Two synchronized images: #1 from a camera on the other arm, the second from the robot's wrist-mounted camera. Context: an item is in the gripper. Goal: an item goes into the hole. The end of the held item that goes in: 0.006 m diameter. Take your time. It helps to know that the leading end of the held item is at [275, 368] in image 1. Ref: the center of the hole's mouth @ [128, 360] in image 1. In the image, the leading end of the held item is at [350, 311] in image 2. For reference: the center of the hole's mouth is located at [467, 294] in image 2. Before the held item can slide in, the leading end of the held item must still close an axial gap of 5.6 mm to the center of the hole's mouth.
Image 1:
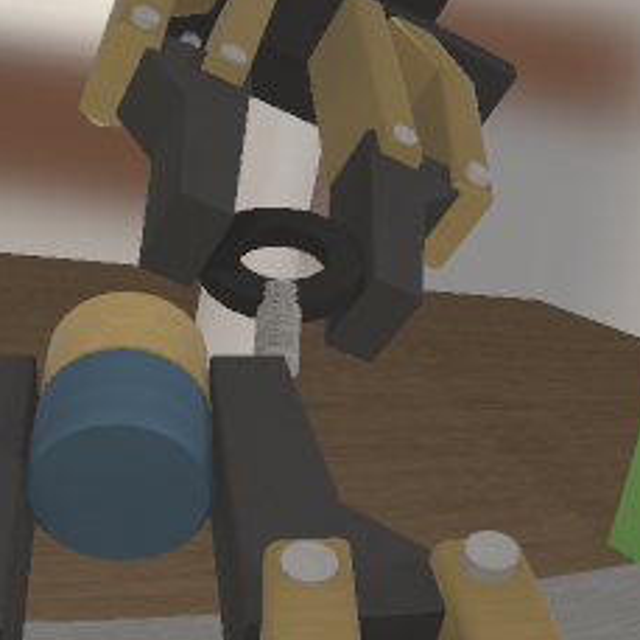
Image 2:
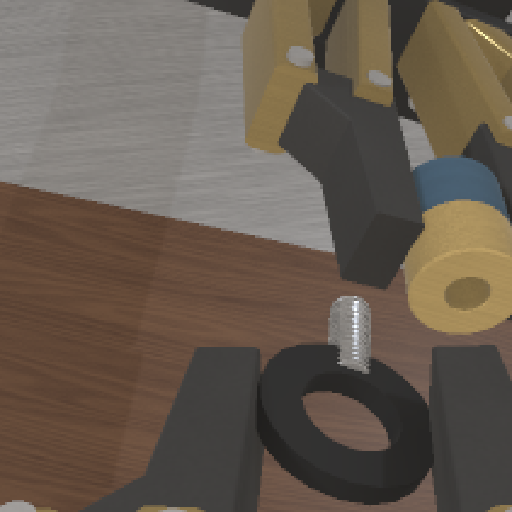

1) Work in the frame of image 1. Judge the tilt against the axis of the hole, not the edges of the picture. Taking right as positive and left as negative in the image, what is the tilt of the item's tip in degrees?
-8°
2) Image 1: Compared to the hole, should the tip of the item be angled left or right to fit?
Right.
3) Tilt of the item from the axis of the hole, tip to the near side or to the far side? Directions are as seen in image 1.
Far side
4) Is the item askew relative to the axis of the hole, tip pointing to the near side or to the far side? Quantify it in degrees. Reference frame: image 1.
Far side, 7 degrees
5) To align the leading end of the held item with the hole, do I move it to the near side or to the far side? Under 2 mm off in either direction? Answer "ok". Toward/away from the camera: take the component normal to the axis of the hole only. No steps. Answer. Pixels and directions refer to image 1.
Near side
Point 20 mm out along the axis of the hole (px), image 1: [133, 277]
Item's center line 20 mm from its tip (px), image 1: [281, 274]
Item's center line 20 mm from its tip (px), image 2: [347, 404]
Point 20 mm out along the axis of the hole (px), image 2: [487, 396]
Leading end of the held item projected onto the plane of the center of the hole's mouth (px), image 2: [348, 284]
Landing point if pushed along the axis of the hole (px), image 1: [279, 394]
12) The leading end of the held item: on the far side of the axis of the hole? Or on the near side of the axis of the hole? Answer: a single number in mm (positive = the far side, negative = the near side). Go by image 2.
-5.5
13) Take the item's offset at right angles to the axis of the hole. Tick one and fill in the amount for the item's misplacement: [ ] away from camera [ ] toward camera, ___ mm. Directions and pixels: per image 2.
Toward camera, 5.5 mm
